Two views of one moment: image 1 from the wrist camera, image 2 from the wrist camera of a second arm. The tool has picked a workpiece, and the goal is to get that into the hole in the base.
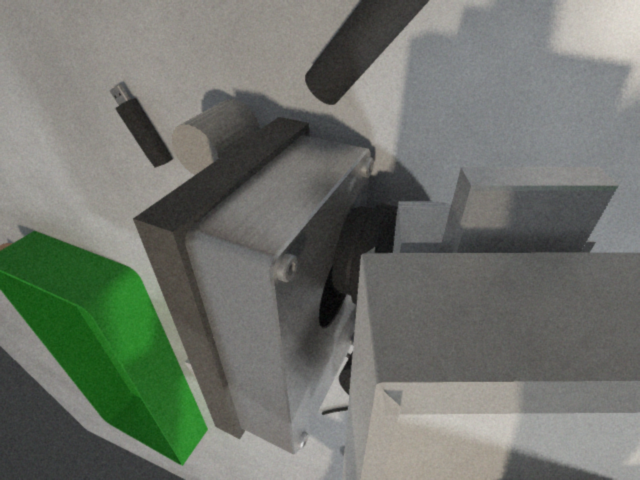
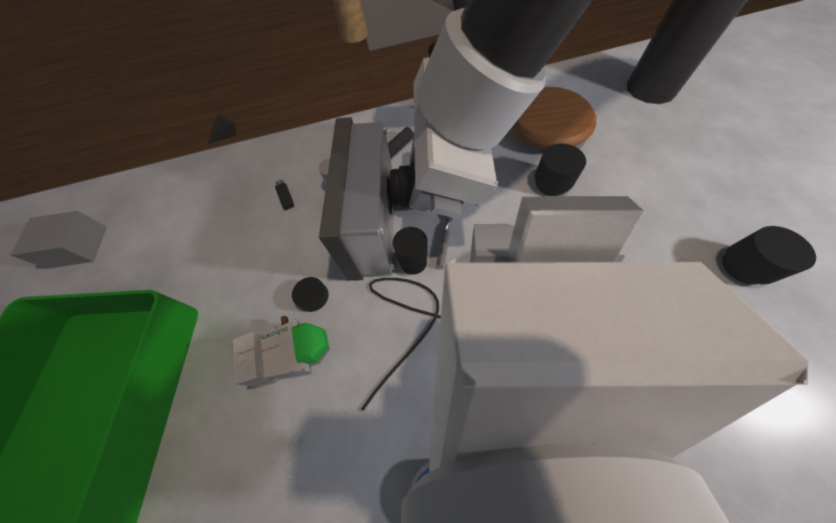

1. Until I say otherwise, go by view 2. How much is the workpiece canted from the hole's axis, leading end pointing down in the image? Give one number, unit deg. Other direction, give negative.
-1

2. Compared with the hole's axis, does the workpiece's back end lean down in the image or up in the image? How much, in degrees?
Down, 1°

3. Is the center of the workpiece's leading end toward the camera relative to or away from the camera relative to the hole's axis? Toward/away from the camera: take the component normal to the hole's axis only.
Away

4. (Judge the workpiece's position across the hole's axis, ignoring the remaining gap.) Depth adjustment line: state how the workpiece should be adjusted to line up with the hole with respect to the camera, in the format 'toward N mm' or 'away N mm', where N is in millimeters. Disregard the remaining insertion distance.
toward 13.6 mm

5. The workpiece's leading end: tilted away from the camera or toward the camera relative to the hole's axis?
Toward
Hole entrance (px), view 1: (338, 286)
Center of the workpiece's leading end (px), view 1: (348, 248)
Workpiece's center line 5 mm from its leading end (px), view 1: (361, 252)
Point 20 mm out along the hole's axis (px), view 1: (389, 303)
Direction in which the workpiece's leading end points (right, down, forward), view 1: [-0.92, -0.25, 0.31]
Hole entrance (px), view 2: (389, 196)
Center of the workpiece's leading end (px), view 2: (391, 187)
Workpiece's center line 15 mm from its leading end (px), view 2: (408, 186)
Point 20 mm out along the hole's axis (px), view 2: (412, 194)
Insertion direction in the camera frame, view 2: [-1.00, 0.05, 0.04]
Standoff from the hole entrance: 1.0 mm
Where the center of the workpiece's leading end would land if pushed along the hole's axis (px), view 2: (390, 187)
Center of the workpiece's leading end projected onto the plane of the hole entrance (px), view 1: (345, 247)

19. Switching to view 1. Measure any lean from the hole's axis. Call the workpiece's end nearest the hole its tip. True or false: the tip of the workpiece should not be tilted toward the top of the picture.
False

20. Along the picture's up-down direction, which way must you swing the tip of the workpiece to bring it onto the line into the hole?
Upward

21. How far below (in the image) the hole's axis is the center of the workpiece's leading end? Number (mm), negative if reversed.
-14.2
